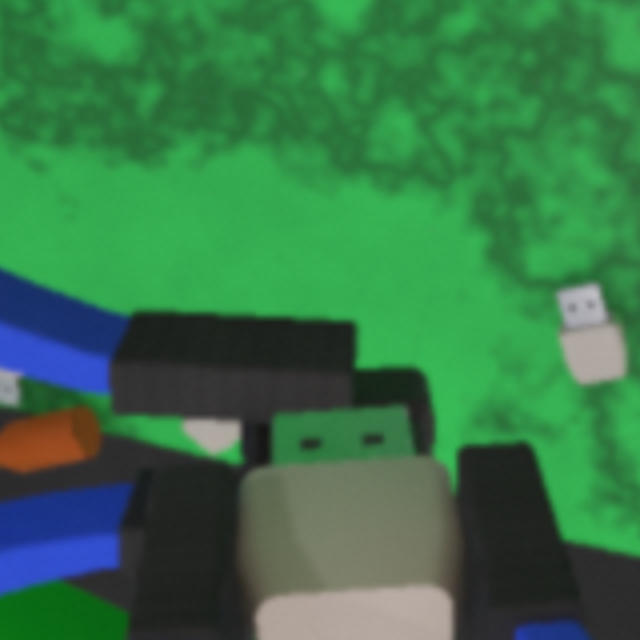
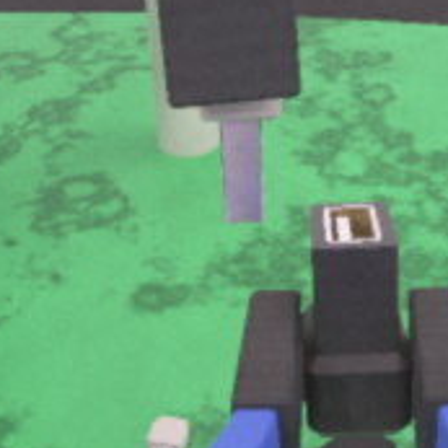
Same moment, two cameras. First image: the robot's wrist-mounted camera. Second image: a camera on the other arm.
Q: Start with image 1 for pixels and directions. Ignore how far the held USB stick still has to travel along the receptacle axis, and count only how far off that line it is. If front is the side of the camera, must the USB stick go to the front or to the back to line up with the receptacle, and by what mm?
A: To the back, 12 mm.

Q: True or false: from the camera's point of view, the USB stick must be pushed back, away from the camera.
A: True

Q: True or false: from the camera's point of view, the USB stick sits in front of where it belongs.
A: True
